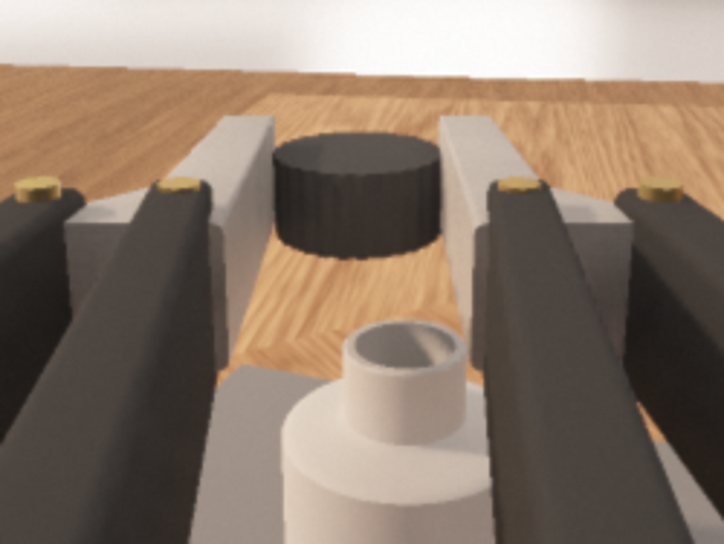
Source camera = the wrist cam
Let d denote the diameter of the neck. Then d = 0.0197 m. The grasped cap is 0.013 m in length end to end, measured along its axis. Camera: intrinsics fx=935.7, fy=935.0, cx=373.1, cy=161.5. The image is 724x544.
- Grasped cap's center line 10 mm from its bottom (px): [358, 169]
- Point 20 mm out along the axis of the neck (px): [406, 225]
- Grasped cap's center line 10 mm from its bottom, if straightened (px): [358, 169]

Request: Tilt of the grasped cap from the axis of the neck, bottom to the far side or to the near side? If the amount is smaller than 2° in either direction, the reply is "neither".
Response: neither

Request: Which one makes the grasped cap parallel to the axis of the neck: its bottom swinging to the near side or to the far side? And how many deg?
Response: 0.2° to the near side
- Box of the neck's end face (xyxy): [342, 318, 466, 374]
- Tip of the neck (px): [405, 344]

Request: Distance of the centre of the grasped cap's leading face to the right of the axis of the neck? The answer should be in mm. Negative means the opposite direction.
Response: -7.4

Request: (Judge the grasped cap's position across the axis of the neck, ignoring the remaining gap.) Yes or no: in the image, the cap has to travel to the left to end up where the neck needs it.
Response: No
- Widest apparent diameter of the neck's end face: 124 px
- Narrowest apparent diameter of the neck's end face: 56 px
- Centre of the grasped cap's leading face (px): [358, 229]

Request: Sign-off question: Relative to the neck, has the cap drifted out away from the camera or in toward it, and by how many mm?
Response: Out away from the camera, 5.4 mm

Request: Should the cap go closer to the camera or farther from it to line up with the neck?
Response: Closer
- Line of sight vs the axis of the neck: 63.6°
